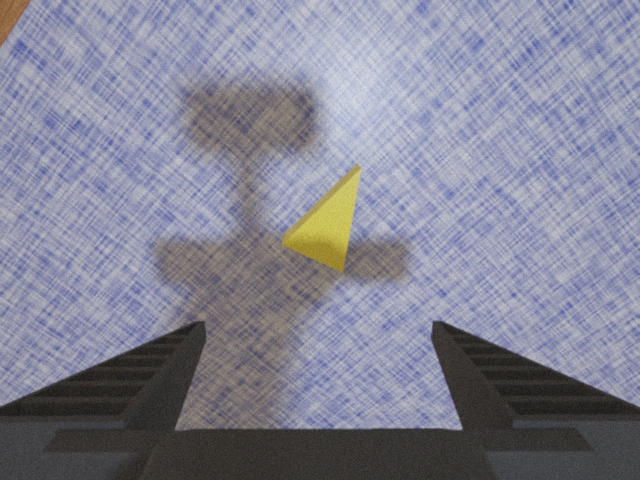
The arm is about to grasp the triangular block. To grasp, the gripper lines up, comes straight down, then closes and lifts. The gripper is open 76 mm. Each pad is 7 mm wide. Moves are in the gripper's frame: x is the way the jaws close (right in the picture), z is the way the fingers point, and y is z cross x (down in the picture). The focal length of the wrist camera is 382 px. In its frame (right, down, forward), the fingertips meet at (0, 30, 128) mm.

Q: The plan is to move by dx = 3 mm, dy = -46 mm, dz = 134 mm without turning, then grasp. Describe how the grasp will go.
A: The fingers miss it, and close on air.
